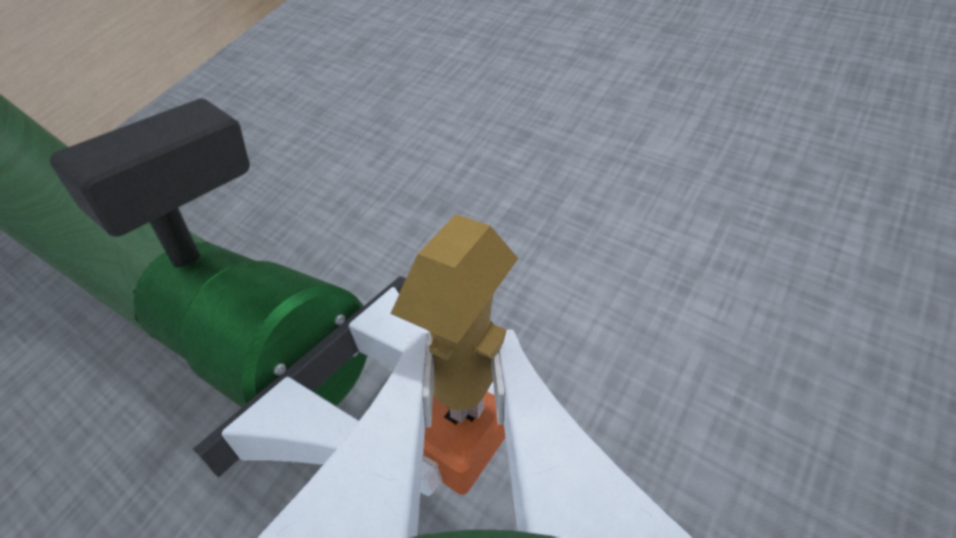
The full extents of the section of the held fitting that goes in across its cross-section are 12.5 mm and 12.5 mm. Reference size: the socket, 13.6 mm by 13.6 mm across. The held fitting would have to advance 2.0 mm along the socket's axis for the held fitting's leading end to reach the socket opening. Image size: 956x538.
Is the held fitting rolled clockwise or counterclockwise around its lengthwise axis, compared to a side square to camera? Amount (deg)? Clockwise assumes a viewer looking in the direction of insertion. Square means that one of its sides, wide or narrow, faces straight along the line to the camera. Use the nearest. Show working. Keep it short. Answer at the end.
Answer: Across its tip, its midline runs from [451, 399] to [480, 413]
Square to the camera, that would run from [448, 407] to [482, 405]
So it's rolled about 33° clockwise
So: clockwise, 33°

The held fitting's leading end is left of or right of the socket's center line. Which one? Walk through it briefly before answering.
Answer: Tip at [465, 406], socket at [461, 406]
Gap along the axis ≈ 2.0 mm
Pushed straight in, it lands at [465, 409]
Its miss has a component of 4.5 px right
Scale that way ≈ 2.83 px/mm
Offset = 4.5 / 2.83 = 1.6 mm
So: right

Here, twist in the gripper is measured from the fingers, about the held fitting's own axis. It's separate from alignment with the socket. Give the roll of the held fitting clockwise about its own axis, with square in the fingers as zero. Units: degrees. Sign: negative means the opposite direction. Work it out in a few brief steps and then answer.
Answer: Across its tip, its midline runs from [451, 399] to [480, 413]
Square in the fingers, that would run from [448, 407] to [482, 405]
So it's rolled about 32° clockwise
So: 32

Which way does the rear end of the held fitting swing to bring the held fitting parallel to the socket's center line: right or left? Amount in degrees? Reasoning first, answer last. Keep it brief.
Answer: Tip at [465, 406]
50 mm back along its center line: [459, 312]
If it were straight, that would be at [462, 307]
The difference has a component of 2.9 px left
At about 3.6 px/mm, that's 2.9 / 3.6 = 0.8 mm
Its rear end leans asin(0.8 / 50) = 1° that way, so its tip points right
So: right, 1°

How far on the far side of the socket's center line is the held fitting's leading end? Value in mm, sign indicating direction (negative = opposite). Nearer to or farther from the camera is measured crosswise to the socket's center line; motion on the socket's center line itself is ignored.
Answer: -1.2

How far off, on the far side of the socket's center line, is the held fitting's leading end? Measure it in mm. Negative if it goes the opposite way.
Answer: -1.2

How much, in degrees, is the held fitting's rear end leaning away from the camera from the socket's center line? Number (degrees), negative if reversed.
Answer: -2

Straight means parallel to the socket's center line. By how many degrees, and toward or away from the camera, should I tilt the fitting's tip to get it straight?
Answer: 2 degrees, toward the camera.
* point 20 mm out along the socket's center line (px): [459, 372]
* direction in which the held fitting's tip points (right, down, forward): [0.01, 0.72, 0.69]
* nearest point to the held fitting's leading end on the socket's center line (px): [460, 403]
